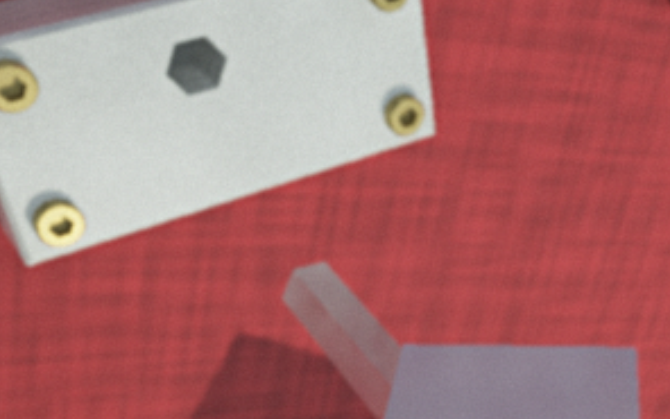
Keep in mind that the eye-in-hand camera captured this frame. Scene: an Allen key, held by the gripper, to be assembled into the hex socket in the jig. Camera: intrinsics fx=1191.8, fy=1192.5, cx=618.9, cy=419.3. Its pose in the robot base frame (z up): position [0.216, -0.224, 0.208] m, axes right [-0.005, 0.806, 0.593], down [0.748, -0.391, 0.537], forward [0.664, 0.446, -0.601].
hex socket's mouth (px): (196, 66)
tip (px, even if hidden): (311, 288)
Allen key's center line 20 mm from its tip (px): (375, 365)
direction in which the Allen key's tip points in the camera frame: [-0.54, -0.50, 0.68]
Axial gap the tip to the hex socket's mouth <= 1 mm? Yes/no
no
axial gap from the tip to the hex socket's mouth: 35.6 mm
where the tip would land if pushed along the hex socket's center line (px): (201, 170)
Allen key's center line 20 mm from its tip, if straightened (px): (388, 371)
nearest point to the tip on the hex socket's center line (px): (312, 175)
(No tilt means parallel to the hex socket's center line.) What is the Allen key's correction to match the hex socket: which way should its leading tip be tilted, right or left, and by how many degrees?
Left, 4 degrees
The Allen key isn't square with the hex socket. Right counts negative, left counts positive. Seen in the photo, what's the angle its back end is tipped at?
4°
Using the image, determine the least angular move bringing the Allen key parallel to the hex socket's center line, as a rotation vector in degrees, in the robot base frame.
[-4, 4, 0]
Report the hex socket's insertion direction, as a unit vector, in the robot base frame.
[0.00, 0.00, -1.00]
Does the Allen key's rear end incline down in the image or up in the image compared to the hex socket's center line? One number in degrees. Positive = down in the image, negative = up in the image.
-4
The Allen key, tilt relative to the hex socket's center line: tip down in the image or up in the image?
down
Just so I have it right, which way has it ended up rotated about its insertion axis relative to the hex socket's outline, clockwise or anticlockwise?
Clockwise
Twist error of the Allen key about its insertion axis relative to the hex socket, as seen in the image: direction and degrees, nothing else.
clockwise 4°
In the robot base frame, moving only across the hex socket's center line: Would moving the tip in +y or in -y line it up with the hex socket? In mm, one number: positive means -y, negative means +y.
-2.9
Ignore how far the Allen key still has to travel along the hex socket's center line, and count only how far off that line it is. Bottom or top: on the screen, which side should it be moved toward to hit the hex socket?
top
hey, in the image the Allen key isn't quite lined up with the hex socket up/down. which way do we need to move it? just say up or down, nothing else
up
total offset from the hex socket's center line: 15.1 mm
